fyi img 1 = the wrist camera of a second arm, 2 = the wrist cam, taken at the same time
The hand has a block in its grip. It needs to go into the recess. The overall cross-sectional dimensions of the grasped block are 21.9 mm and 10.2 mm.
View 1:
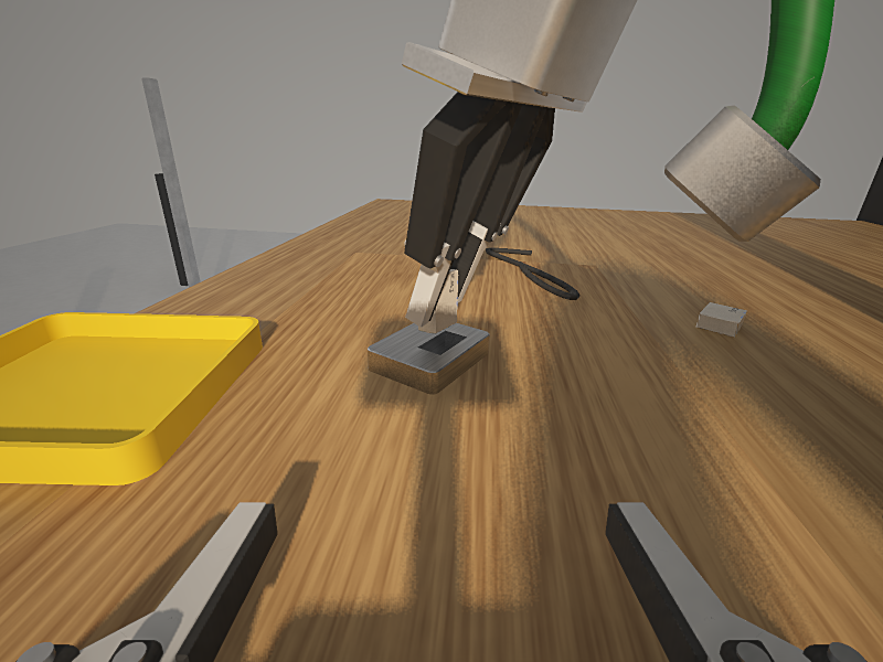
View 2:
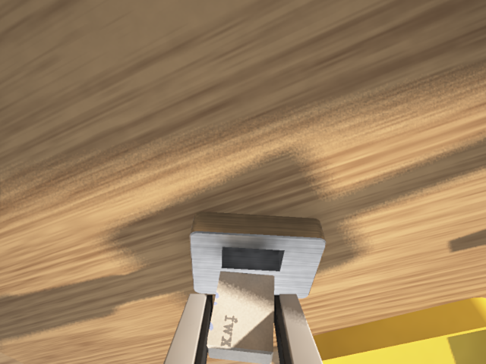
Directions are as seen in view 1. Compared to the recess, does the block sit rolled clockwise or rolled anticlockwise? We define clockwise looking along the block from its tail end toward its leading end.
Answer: anticlockwise
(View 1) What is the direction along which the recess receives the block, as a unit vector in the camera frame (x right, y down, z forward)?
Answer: [-0.03, 0.91, 0.41]
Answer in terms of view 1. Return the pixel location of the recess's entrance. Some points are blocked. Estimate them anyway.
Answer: (443, 342)
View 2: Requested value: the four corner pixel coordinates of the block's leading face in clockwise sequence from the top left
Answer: (222, 270), (272, 275), (271, 287), (223, 282)
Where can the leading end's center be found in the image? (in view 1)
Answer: (438, 327)
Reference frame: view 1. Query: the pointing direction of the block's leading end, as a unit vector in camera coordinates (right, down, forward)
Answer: [-0.02, 0.95, 0.32]
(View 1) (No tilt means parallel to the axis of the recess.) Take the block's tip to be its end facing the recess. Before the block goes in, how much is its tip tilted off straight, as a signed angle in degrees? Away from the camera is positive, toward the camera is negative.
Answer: -6°
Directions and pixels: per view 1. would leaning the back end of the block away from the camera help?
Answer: no
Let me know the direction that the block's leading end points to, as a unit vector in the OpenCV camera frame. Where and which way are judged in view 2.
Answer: [0.10, -0.63, 0.77]
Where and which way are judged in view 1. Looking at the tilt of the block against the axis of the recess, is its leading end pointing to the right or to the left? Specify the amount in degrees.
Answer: 0°
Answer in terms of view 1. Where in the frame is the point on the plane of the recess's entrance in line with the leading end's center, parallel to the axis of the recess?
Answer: (437, 338)
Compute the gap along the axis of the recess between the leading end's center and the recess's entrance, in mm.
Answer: 6.7 mm
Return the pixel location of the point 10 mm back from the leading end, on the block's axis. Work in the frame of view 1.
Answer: (438, 308)
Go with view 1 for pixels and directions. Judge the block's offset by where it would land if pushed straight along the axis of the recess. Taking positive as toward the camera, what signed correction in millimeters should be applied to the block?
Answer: +3.8 mm
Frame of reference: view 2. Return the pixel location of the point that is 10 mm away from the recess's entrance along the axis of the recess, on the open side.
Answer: (252, 280)
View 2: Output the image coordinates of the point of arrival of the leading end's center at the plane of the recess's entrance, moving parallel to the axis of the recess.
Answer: (247, 265)
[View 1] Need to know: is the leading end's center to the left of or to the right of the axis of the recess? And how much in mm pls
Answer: left, 2.7 mm
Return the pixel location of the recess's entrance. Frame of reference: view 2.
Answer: (252, 259)
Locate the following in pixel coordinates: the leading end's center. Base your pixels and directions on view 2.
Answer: (247, 279)
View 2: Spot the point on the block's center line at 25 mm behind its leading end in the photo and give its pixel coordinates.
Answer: (240, 343)
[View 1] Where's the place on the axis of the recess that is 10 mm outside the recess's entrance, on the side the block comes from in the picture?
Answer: (443, 324)
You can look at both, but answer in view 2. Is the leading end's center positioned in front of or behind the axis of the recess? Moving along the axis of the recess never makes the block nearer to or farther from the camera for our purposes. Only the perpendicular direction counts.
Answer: behind
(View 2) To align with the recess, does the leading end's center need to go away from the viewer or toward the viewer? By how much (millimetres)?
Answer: toward, 4.2 mm
